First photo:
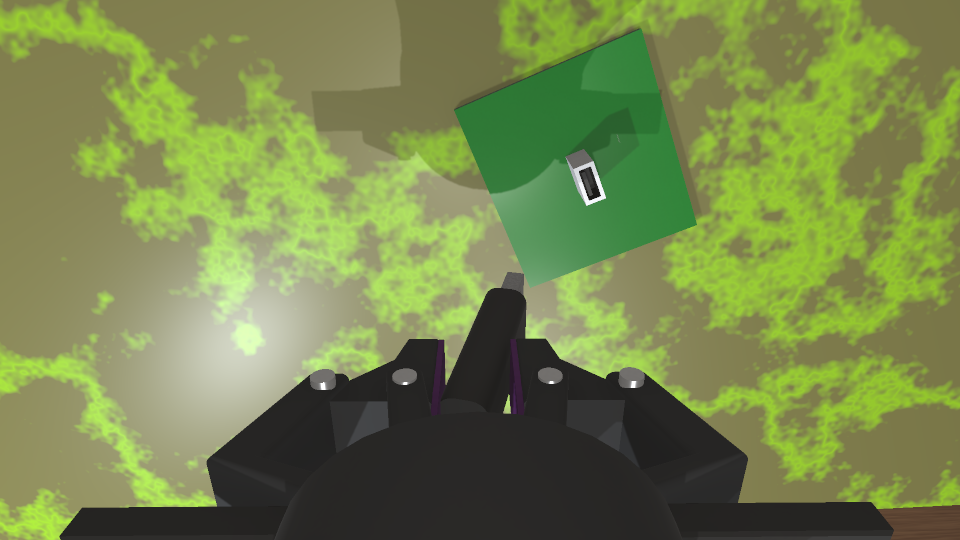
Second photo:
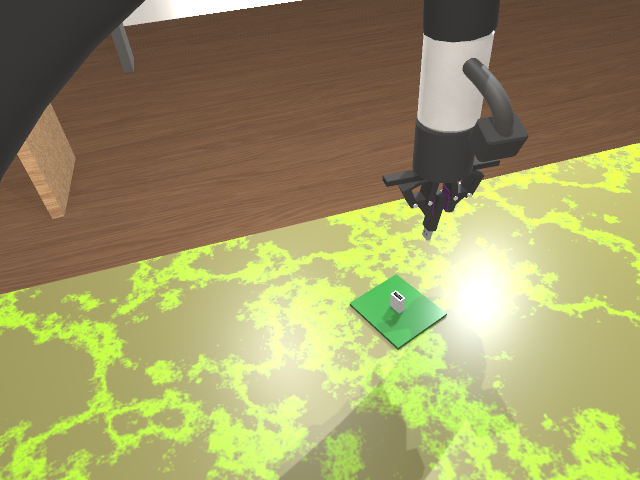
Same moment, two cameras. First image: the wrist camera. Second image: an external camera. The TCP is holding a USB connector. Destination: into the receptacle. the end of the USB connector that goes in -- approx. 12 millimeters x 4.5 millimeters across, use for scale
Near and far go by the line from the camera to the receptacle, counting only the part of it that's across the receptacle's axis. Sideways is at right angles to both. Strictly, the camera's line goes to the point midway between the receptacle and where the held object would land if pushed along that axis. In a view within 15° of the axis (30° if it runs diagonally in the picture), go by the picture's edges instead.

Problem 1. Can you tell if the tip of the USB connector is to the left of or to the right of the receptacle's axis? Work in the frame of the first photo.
Left
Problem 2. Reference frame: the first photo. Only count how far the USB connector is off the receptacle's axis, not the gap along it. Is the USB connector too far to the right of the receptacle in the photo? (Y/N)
N
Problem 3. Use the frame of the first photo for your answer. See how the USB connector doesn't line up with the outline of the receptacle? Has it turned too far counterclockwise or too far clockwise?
clockwise
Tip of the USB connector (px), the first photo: (515, 291)
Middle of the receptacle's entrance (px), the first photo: (589, 183)
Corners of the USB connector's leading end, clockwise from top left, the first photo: (507, 271), (524, 273), (523, 310), (507, 308)
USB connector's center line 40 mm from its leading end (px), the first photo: (478, 392)
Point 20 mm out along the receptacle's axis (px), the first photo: (600, 199)
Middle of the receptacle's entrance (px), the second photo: (398, 295)
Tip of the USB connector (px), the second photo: (425, 237)
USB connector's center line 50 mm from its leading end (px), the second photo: (439, 194)
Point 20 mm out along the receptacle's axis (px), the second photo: (398, 283)
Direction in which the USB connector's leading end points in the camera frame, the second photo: [-0.16, 0.86, 0.49]
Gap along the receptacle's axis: 69.5 mm
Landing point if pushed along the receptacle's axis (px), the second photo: (420, 283)
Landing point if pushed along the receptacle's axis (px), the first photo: (503, 210)
